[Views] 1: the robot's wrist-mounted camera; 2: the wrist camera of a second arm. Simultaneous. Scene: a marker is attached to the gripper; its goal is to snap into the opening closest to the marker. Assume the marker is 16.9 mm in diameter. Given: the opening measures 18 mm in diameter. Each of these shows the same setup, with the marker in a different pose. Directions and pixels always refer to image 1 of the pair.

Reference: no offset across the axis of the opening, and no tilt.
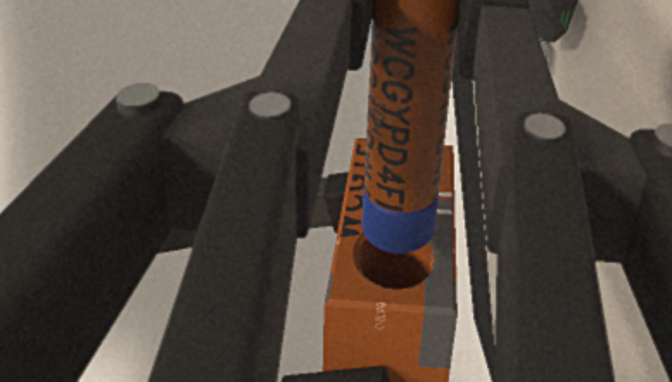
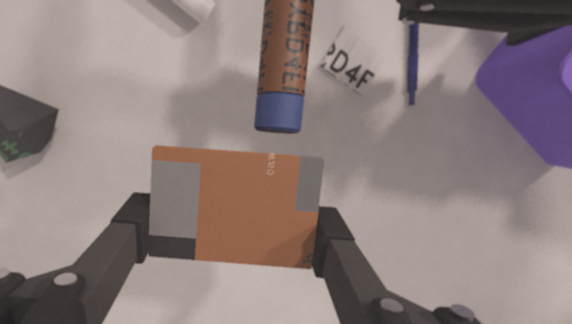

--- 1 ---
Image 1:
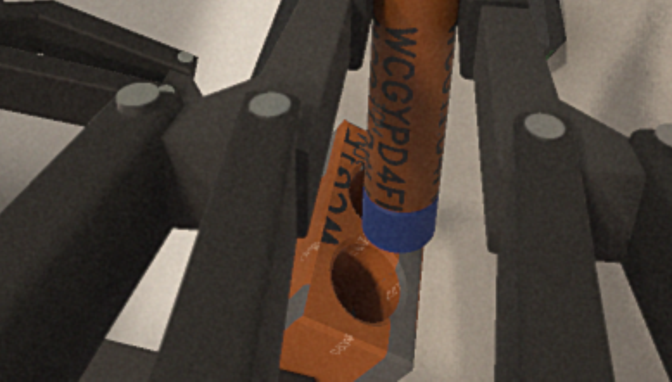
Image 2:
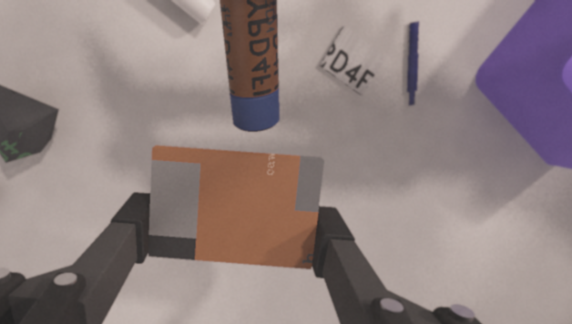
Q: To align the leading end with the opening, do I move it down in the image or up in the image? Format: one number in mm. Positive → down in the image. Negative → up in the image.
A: 4.2

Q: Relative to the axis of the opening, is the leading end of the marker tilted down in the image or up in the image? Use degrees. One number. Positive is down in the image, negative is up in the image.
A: 30

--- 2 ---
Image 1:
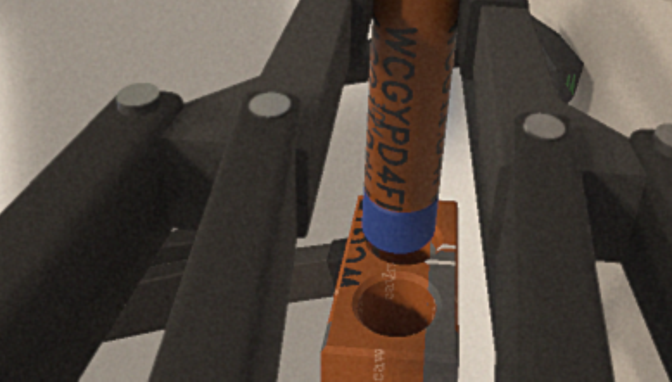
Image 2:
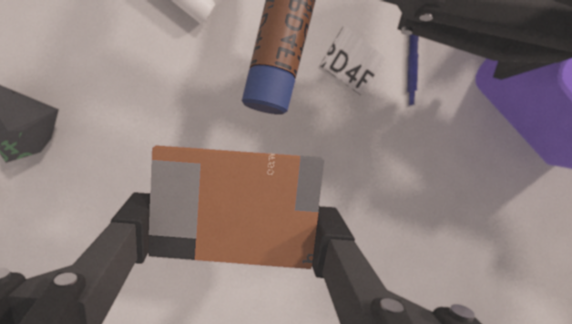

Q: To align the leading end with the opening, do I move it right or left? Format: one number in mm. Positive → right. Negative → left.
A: 0.3

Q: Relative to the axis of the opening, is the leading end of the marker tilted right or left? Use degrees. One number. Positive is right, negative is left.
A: -2
